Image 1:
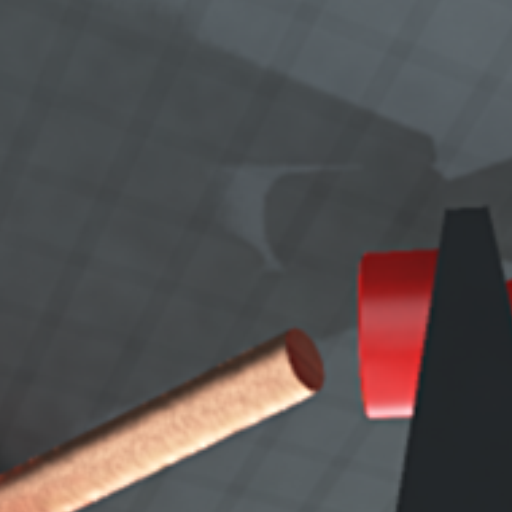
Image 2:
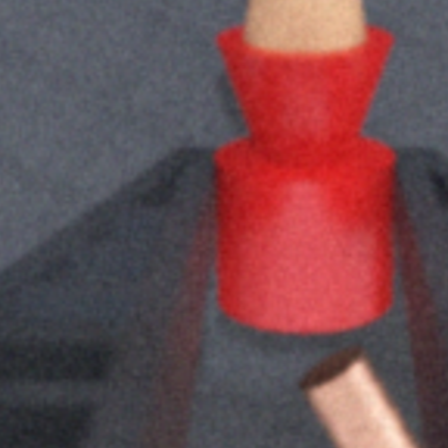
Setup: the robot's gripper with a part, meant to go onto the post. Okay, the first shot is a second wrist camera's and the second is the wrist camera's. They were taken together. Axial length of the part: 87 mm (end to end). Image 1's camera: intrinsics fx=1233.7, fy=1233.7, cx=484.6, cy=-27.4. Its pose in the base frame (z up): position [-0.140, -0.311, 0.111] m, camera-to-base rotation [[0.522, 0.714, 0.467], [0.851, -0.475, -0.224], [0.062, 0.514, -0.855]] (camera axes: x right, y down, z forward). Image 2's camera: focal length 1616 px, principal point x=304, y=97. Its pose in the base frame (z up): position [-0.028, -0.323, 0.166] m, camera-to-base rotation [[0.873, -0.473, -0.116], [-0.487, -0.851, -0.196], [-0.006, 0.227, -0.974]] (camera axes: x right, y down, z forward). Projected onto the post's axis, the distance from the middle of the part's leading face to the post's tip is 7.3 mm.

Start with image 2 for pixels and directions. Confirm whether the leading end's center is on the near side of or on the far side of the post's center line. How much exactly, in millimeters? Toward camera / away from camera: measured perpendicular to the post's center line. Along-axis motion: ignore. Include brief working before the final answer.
Image 2: leading end at x=304, y=299, post at x=331, y=367
Image 1: leading end at x=365, y=333, post at x=305, y=359
Let g be the gap along the axis, d the offset away from image 2's camera, and s the offset to the right in image 2
s ≈ 1.2 mm
In image 2 it looks 7.0 mm out along the axis: 0.94 g + 0.34 d = 7.0
In image 1 it looks 0.4 mm across the axis (down is positive): -0.79 d + 0.62 s = 0.4
Solving: g = 7.3 mm, d = 0.4 mm
Answer: Far side, 0.4 mm

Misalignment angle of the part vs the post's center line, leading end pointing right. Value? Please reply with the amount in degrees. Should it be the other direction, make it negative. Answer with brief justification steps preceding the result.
Leading end at x=304, y=299
20 mm back along its center line: x=304, y=102
If it were straight, that would be at x=203, y=126
The difference has a component of 99.1 px right
At about 10.45 px/mm, that's 99.1 / 10.45 = 9.5 mm
Its rear end leans asin(9.5 / 20) = 28° that way, so its leading end points left
Answer: -28

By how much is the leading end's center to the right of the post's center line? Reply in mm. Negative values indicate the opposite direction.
+1.2

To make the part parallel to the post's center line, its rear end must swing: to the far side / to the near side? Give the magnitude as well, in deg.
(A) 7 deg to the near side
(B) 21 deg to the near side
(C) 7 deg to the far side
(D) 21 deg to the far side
C
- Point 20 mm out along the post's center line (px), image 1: x=460, y=282
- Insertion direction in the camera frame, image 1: [-0.85, 0.48, 0.22]
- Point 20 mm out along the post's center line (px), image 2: x=231, y=197
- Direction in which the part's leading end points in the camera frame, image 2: [0.00, 0.97, 0.25]
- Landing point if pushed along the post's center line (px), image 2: x=340, y=360
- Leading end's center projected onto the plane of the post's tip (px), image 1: x=311, y=361
